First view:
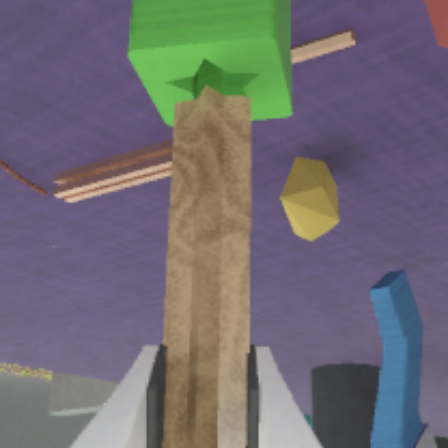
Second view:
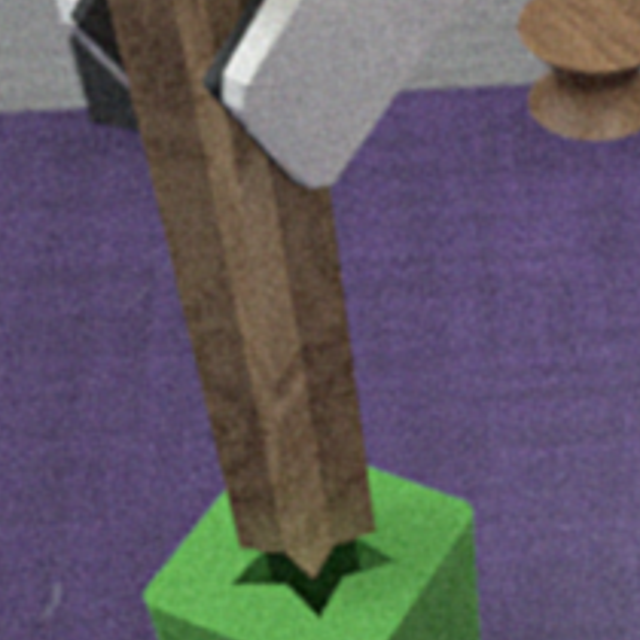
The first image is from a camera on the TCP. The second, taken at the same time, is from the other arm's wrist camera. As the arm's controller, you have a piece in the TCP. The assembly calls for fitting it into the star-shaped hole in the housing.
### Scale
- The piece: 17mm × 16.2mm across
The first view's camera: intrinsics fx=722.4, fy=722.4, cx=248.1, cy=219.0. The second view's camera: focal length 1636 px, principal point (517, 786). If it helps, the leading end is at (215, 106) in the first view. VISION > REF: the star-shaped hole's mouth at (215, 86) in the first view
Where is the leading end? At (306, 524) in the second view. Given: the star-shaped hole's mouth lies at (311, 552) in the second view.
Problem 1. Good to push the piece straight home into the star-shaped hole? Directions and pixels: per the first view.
Yes. It's lined up and straight, so push it straight in.

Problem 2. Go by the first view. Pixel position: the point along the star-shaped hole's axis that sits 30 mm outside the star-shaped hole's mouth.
(212, 209)

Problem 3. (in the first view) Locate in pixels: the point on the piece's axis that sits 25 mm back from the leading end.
(212, 210)

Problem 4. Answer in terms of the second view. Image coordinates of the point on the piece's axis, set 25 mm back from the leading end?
(278, 372)

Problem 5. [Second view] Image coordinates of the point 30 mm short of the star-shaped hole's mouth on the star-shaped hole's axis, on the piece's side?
(277, 373)

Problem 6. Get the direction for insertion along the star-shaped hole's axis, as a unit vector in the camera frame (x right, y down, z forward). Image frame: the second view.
[0.02, 0.55, 0.83]

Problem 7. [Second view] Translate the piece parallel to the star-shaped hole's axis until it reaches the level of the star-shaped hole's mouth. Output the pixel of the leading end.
(311, 552)

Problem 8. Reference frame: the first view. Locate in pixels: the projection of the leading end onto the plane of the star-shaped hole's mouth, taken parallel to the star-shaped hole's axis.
(215, 86)
